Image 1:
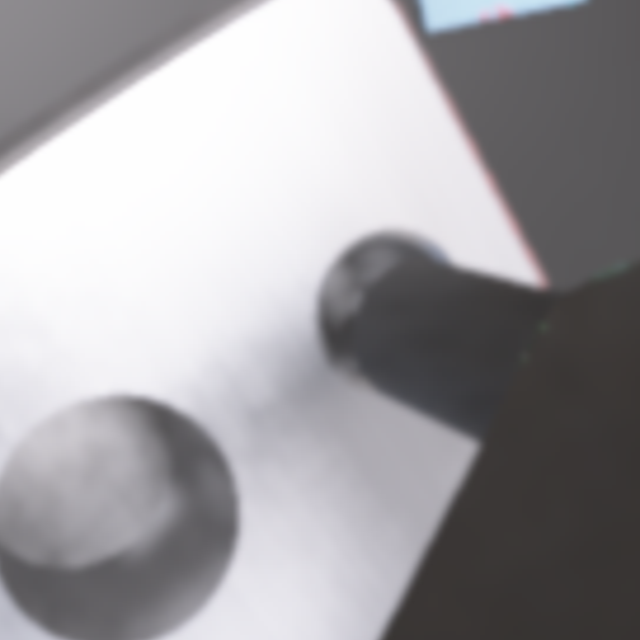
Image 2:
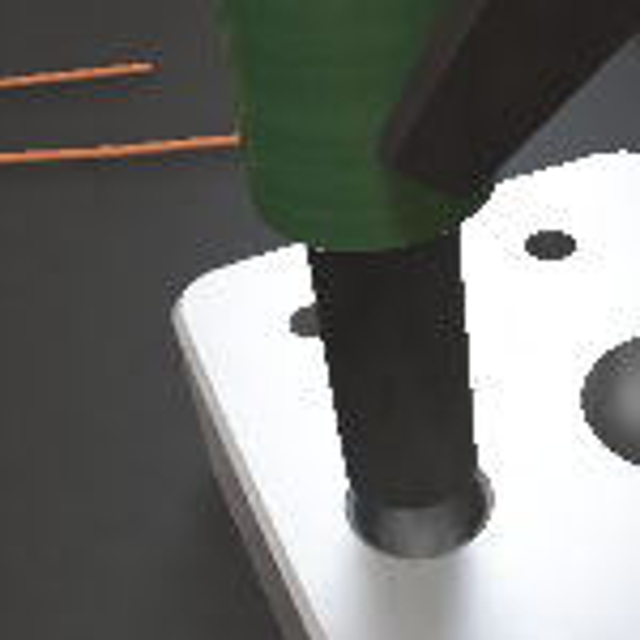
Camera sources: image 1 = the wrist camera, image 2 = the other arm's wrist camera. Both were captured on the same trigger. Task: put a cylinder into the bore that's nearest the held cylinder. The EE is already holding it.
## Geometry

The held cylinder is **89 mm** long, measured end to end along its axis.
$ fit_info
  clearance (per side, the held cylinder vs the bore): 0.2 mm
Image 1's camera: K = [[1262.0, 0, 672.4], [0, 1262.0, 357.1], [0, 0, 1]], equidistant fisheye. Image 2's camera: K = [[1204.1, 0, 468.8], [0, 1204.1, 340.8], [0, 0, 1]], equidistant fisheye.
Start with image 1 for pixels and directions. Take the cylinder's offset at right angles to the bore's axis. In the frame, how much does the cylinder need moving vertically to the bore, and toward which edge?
1.3 mm, toward the top edge
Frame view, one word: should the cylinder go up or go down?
up
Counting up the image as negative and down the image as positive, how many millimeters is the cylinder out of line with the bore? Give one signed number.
+1.3 mm
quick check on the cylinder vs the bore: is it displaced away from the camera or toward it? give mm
away from the camera, 1.5 mm
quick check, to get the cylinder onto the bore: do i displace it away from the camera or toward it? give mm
toward the camera, 1.5 mm
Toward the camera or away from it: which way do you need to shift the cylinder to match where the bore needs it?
Toward
